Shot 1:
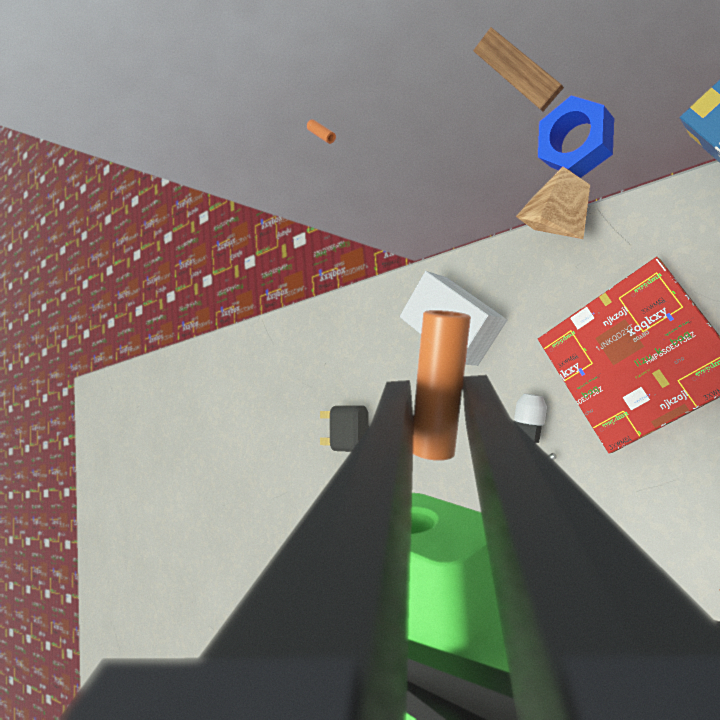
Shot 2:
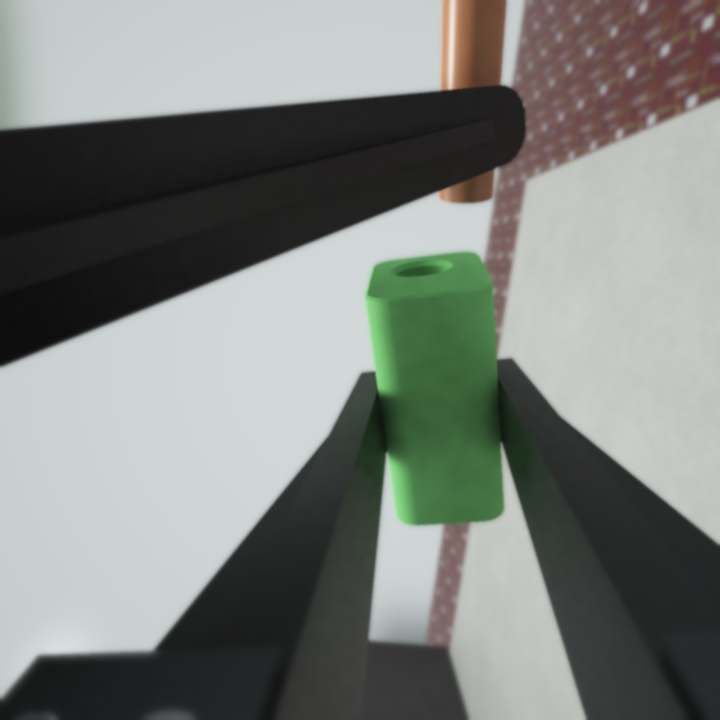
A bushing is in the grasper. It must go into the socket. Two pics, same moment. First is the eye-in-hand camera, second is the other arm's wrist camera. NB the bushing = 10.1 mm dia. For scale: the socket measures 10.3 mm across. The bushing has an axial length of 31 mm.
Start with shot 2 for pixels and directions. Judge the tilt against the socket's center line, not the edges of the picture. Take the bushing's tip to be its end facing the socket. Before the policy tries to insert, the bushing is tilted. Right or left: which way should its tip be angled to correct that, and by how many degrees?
Right, 6 degrees

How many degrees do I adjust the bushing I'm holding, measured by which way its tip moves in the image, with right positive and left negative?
6°

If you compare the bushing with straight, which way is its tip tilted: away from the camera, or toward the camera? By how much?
Away from the camera, 8 degrees
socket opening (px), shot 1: (410, 519)
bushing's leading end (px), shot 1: (432, 451)
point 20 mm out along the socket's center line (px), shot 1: (402, 432)
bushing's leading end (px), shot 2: (465, 196)
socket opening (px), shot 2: (421, 267)
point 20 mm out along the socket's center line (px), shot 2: (410, 161)
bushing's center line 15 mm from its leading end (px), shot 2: (469, 108)
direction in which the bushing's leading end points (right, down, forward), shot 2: [0.05, 0.85, 0.52]
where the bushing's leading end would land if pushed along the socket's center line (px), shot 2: (470, 261)
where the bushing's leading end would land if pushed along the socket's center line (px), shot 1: (436, 502)

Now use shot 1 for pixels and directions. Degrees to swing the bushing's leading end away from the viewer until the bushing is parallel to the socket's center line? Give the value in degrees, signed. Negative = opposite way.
-1
